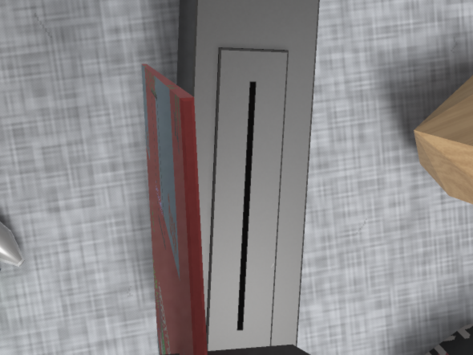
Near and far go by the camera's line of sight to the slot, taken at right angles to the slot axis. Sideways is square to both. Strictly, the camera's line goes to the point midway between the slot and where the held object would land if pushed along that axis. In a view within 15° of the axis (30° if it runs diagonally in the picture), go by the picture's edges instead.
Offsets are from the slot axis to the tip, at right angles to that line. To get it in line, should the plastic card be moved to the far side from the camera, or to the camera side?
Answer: To the far side from the camera, 11.8 mm.
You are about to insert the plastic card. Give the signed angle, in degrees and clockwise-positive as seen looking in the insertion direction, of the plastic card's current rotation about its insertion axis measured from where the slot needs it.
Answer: -5°
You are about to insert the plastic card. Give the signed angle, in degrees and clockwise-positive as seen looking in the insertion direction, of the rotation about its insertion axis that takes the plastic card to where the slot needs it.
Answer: +5°
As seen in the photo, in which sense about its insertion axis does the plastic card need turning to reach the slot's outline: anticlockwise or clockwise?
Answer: clockwise
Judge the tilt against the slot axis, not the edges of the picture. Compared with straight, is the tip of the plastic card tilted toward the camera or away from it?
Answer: The tip is tilted 3° away from the camera.
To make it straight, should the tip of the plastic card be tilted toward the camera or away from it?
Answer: The tip should be tilted 3° toward the camera.
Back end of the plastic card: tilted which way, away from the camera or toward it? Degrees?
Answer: Toward the camera, 3°
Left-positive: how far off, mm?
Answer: 17.3 mm
